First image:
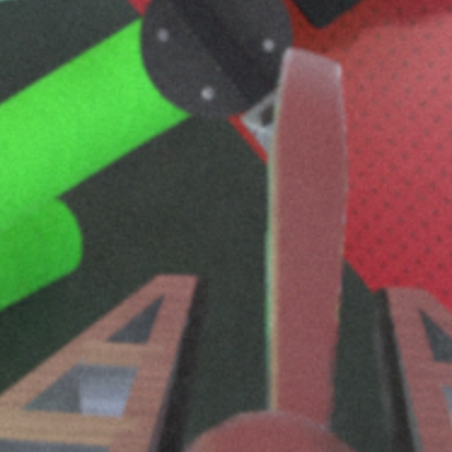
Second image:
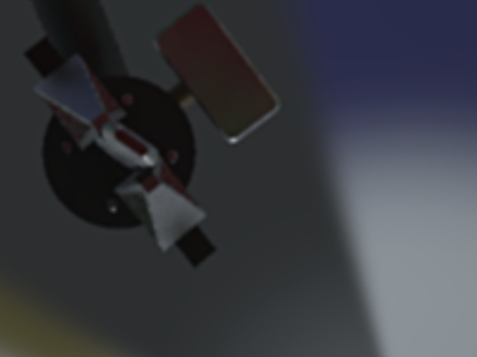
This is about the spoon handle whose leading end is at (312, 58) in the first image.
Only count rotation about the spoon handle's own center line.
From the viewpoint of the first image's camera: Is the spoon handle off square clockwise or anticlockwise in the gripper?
clockwise
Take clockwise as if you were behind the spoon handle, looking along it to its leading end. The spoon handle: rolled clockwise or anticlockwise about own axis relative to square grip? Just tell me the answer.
clockwise
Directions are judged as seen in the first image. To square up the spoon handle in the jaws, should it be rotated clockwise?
no
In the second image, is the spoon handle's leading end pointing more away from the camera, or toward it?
toward
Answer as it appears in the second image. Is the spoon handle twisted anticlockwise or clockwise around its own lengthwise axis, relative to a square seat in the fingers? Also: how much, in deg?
anticlockwise, 17°
